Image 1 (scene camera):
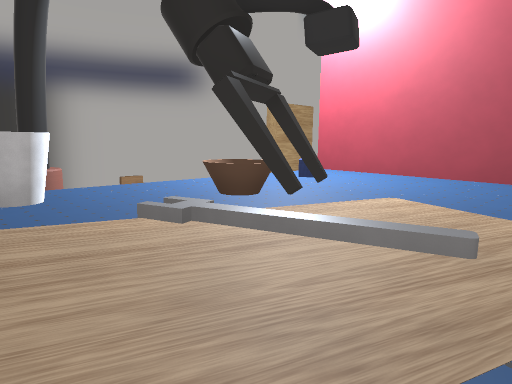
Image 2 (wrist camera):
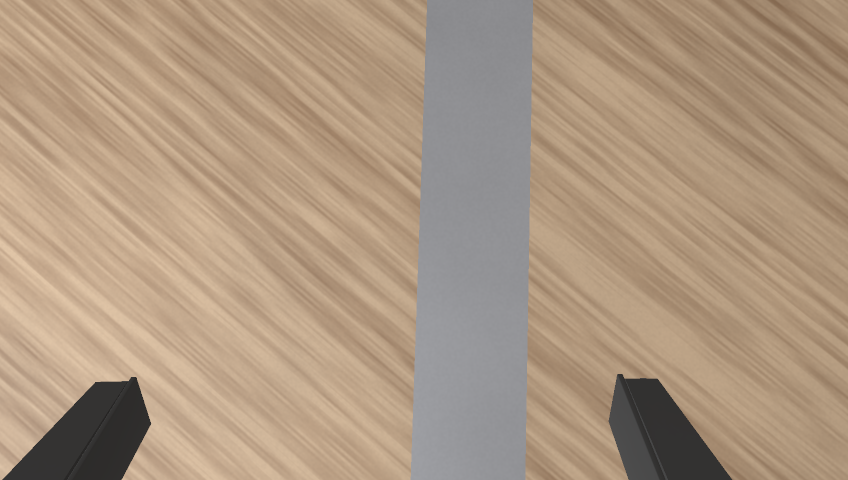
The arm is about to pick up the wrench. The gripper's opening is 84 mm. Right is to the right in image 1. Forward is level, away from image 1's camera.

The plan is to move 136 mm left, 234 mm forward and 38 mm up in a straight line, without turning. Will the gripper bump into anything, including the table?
No
